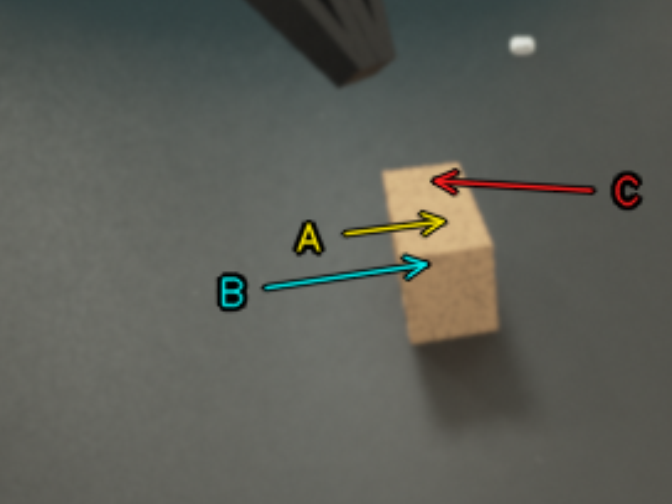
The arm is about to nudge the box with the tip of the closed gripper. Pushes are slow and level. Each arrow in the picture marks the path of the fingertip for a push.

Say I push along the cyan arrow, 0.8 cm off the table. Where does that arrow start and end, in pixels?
From (265, 287) to (425, 264)

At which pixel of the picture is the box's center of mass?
(436, 245)

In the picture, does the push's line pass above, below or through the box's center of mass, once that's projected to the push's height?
Through it

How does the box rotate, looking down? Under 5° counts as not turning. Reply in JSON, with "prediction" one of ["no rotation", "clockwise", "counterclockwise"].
{"prediction": "no rotation"}
